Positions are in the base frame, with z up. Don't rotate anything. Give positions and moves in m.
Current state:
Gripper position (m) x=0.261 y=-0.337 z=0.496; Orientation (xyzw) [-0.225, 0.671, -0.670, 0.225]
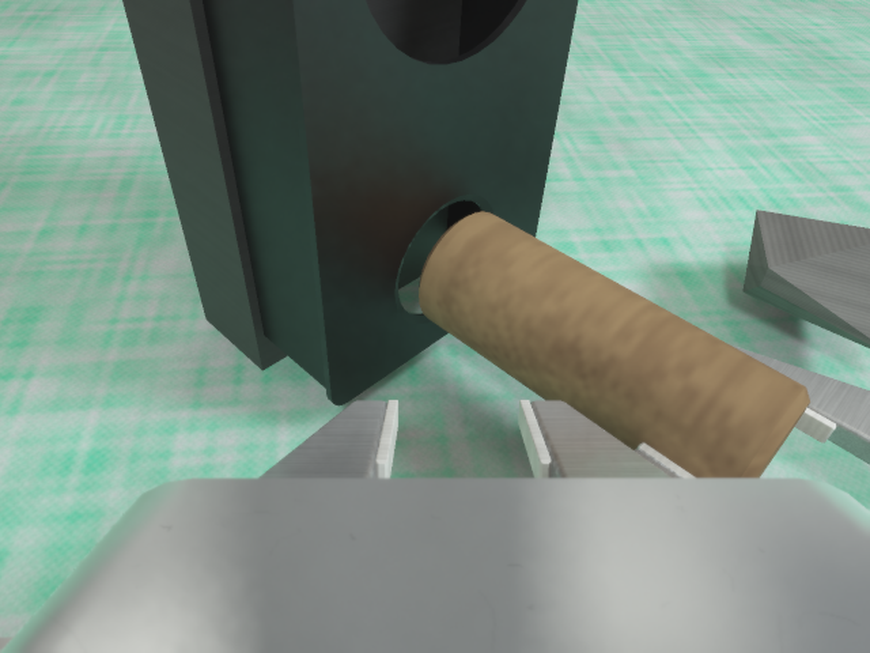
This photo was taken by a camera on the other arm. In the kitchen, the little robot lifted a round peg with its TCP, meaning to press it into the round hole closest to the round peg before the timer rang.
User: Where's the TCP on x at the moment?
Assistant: 0.261 m
